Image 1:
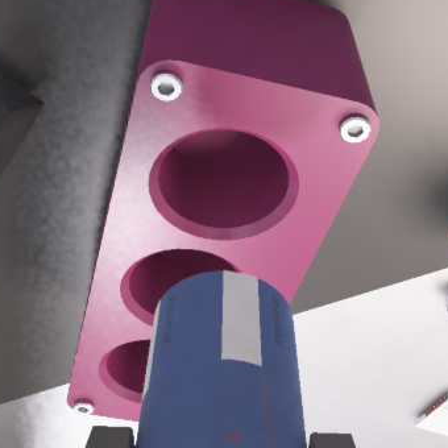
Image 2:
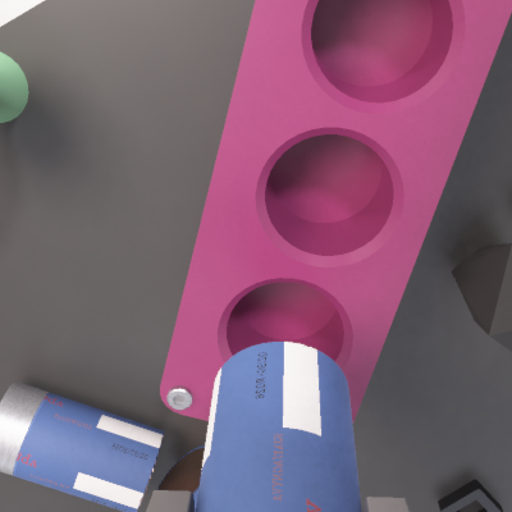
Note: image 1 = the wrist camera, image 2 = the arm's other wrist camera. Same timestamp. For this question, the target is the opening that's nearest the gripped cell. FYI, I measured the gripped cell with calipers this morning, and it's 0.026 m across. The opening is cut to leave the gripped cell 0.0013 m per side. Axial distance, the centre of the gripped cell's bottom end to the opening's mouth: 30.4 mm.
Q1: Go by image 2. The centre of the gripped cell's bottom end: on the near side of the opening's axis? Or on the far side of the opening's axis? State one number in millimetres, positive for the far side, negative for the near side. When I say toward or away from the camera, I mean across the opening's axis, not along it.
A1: -6.6

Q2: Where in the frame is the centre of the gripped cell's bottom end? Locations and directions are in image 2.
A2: (281, 392)

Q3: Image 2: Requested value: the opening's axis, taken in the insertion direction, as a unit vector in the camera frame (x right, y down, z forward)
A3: [0.04, -0.35, 0.94]

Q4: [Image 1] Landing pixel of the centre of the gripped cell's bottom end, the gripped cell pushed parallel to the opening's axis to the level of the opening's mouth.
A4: (224, 210)

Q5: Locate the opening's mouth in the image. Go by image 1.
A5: (223, 188)

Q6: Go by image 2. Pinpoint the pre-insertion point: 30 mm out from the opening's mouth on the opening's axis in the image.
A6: (282, 419)

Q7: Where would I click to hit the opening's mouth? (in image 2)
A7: (284, 339)

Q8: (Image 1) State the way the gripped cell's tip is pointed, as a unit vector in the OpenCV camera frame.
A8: [0.03, -0.49, 0.87]

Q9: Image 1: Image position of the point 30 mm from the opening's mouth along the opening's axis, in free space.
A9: (222, 299)

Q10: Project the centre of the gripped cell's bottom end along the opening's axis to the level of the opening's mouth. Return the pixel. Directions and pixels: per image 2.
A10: (284, 314)

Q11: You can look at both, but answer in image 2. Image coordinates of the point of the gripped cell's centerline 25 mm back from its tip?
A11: (278, 507)

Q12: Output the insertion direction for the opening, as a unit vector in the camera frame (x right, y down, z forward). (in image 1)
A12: [0.02, -0.62, 0.78]

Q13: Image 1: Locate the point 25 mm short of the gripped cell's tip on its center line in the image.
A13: (221, 441)

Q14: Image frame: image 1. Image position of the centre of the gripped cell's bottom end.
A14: (223, 323)

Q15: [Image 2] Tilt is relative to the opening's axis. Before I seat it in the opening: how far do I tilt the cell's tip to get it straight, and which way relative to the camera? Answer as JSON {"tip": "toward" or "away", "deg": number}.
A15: {"tip": "away", "deg": 9}

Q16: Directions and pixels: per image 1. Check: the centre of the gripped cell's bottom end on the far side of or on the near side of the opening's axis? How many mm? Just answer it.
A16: Far side, 6.6 mm

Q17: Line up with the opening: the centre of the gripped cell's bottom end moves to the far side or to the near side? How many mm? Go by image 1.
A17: Near side, 6.6 mm
